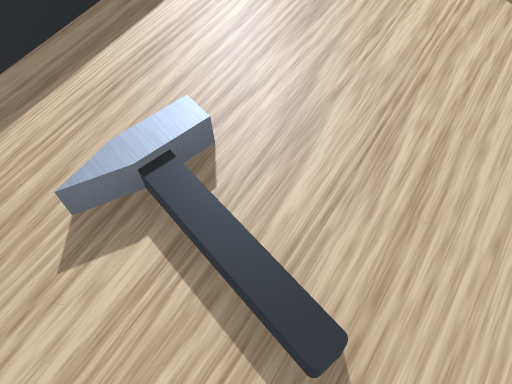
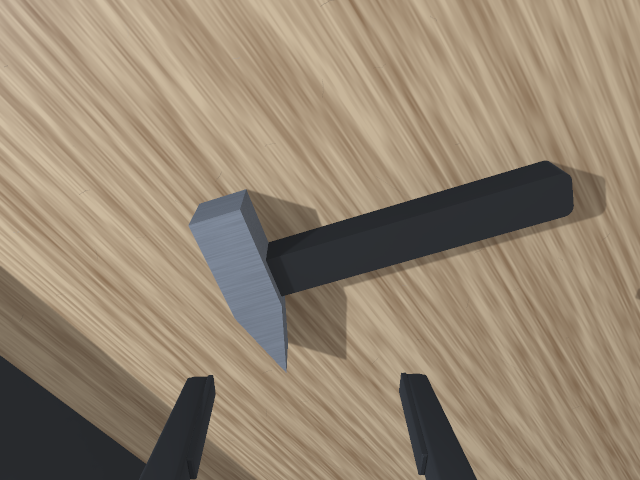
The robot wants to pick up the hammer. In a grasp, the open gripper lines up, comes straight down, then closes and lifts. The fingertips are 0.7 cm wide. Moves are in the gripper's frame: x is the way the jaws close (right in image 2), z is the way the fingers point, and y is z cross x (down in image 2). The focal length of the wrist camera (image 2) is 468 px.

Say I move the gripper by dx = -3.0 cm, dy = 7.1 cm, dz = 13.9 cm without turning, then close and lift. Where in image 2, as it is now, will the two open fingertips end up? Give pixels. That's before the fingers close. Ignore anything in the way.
(215, 302) and (298, 301)

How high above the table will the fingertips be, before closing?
1.5 cm

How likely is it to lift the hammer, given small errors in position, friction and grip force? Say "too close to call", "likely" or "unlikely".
likely

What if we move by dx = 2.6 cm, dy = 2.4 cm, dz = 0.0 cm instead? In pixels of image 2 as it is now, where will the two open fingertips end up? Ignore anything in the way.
(313, 444) and (481, 441)

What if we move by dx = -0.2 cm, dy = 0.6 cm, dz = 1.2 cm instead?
(217, 370) and (383, 368)
